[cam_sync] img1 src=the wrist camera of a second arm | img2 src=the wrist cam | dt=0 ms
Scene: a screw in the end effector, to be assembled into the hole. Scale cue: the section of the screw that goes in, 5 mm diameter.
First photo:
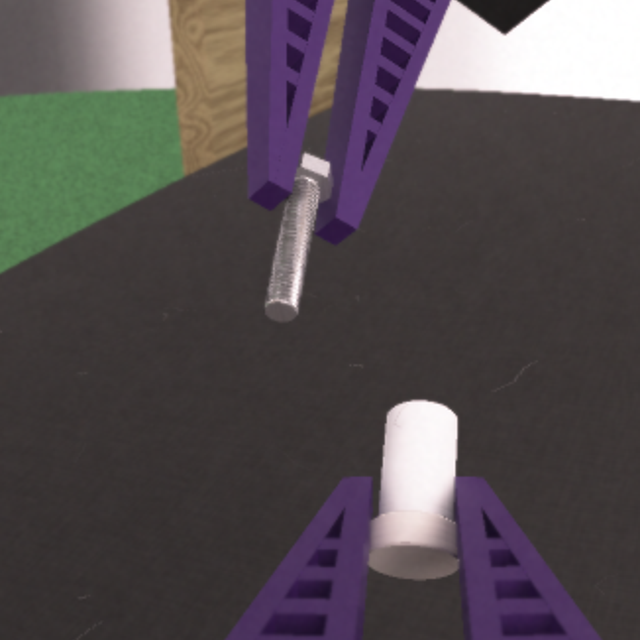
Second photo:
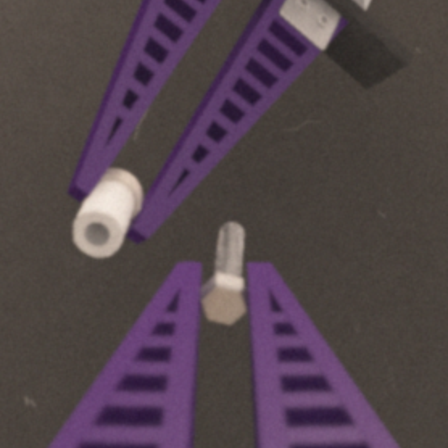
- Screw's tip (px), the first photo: (280, 311)
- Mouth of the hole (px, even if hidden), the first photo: (422, 417)
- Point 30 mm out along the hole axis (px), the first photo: (432, 266)
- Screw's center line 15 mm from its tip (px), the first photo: (295, 235)
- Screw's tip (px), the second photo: (232, 233)
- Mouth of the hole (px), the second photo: (97, 234)
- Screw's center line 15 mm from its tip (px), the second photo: (228, 267)
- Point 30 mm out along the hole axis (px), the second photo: (68, 299)
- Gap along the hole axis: 4 mm
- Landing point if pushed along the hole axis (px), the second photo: (232, 225)
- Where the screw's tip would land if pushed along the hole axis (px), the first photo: (276, 335)
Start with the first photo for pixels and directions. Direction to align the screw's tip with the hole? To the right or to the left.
Right
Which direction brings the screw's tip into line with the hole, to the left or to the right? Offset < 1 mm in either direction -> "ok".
Right
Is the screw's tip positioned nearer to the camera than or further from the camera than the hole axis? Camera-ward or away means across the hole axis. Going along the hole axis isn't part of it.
Nearer
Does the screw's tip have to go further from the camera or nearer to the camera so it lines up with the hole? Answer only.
Further
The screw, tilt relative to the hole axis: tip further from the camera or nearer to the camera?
Nearer
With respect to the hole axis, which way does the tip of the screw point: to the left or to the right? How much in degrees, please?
0 degrees
